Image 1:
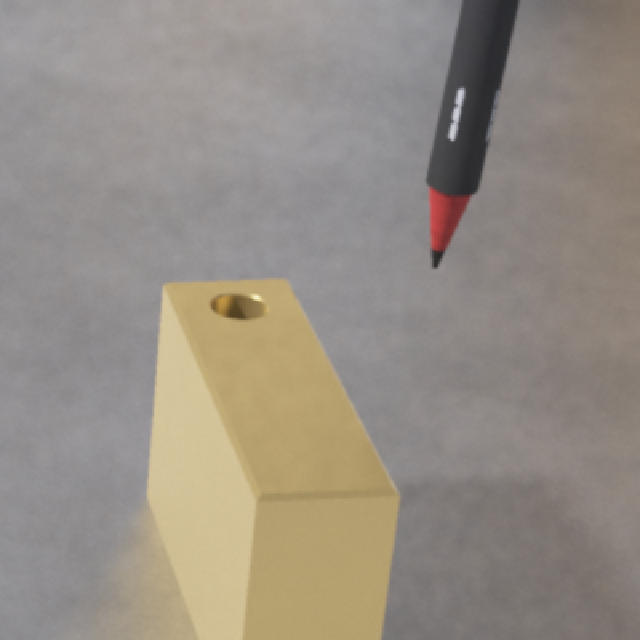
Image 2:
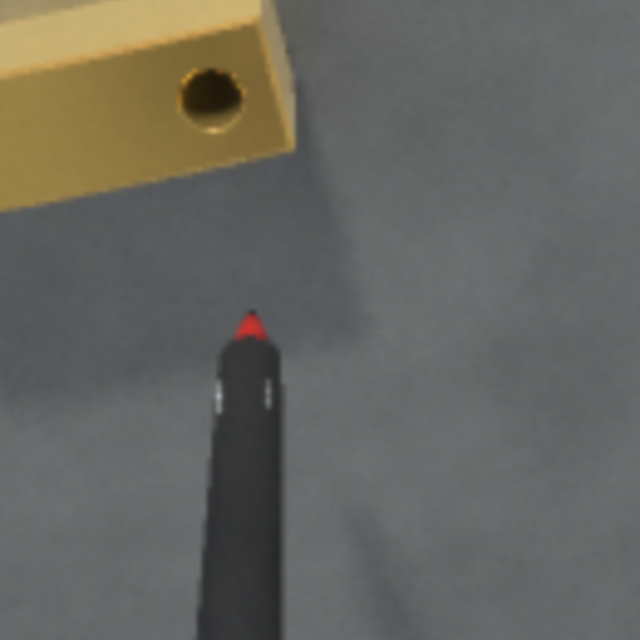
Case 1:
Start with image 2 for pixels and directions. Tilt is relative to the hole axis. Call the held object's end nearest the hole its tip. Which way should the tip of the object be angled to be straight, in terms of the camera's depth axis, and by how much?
Away from the camera, 4°

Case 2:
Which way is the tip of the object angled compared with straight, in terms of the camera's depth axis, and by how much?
Toward the camera, 4°

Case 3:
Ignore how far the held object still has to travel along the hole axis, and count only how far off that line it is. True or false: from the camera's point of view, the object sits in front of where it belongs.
False

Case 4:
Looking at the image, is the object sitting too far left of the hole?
No
